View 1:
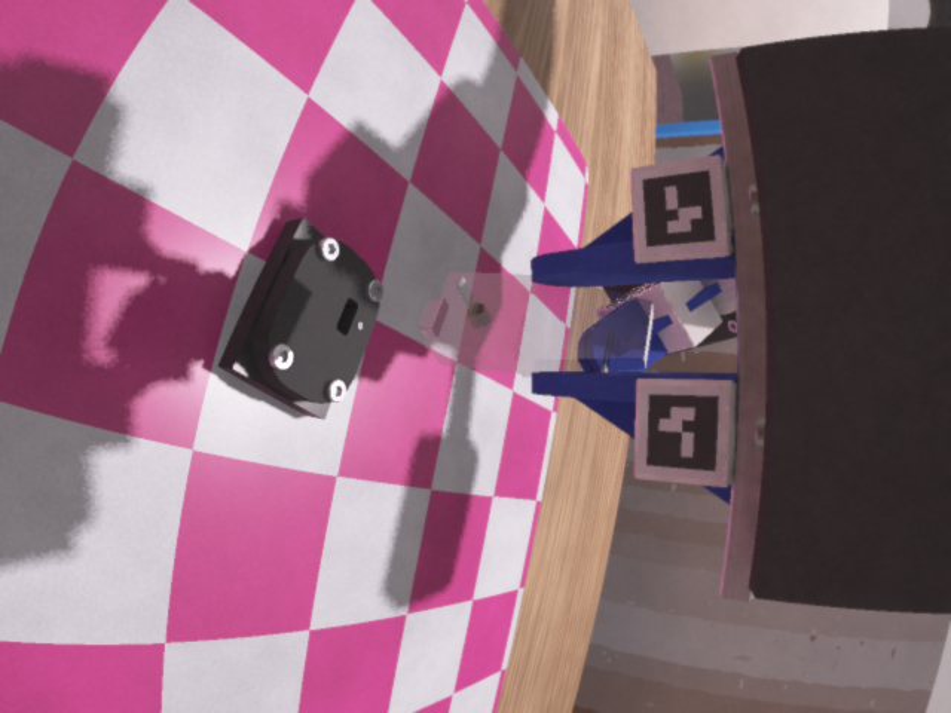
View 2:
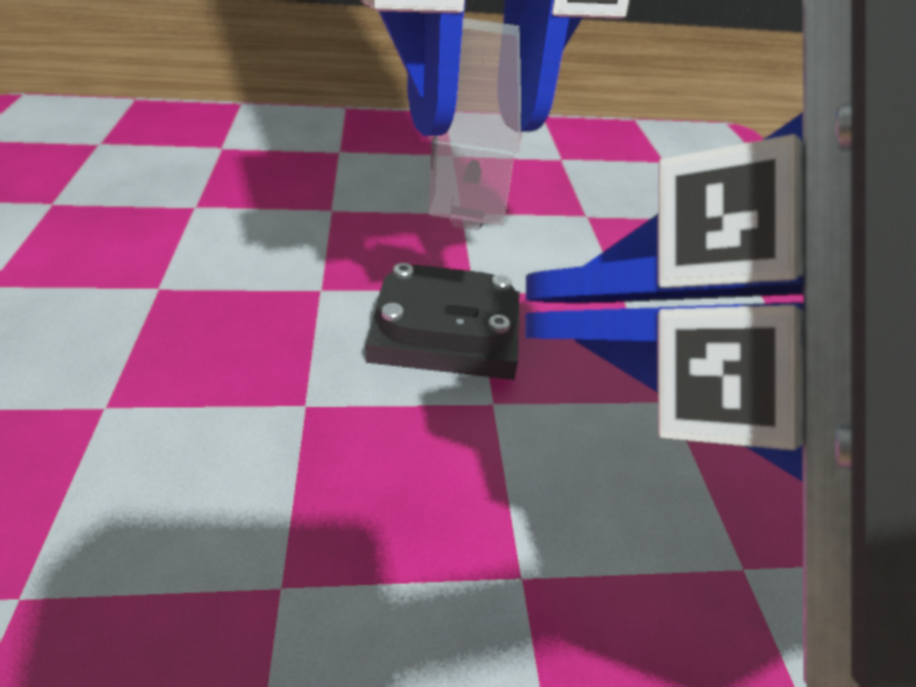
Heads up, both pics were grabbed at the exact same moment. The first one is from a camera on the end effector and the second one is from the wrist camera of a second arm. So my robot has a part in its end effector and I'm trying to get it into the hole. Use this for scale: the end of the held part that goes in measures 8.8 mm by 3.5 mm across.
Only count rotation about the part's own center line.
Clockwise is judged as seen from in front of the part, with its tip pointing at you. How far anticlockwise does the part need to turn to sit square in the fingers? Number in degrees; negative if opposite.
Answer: -28.8
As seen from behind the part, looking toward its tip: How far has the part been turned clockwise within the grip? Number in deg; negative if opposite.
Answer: 28.8
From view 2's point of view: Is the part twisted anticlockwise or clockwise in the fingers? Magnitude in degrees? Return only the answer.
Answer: 28.8° clockwise
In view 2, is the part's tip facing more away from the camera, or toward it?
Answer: Away
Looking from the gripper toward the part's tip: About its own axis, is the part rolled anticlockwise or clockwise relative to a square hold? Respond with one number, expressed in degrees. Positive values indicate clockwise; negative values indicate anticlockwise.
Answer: 28.8
